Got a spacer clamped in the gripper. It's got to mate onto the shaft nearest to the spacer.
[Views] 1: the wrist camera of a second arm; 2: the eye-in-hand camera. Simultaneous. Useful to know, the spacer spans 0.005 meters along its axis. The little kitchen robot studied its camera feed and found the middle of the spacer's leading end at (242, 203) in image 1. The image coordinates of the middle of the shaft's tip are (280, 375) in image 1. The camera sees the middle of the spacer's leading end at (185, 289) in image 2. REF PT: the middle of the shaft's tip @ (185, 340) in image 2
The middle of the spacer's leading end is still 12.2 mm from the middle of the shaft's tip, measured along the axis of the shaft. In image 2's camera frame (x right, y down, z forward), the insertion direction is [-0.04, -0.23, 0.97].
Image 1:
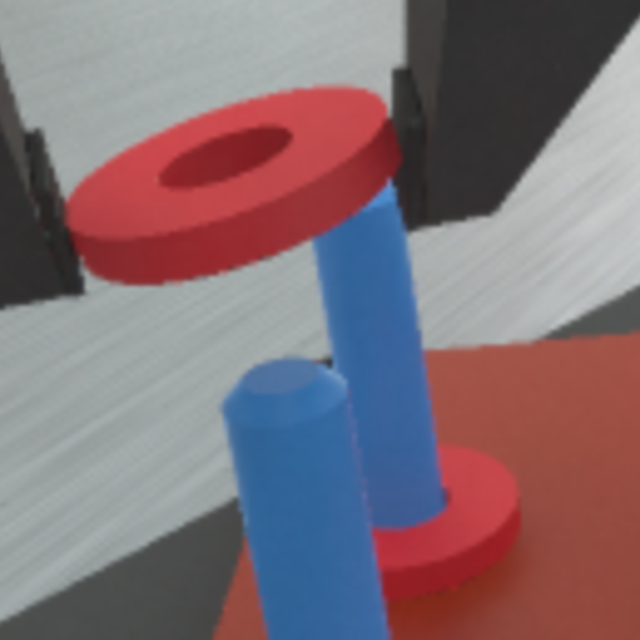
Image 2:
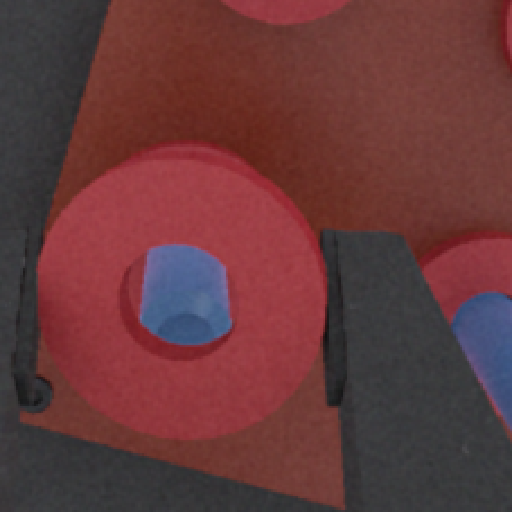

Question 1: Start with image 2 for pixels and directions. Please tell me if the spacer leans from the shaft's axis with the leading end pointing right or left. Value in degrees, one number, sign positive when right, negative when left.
10
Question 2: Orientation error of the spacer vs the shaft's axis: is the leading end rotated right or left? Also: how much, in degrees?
right, 10°
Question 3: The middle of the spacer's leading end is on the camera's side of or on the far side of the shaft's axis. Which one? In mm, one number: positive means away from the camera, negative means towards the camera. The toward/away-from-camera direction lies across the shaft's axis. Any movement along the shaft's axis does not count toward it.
-10
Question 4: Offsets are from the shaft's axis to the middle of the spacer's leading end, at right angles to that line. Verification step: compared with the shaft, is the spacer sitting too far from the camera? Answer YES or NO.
NO
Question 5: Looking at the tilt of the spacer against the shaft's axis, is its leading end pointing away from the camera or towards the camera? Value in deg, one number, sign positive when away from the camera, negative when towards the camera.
0
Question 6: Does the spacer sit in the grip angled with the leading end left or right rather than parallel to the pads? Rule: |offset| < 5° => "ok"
right
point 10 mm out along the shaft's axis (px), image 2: (185, 373)
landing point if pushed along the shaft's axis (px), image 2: (185, 255)
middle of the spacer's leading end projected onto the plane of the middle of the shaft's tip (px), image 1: (266, 329)
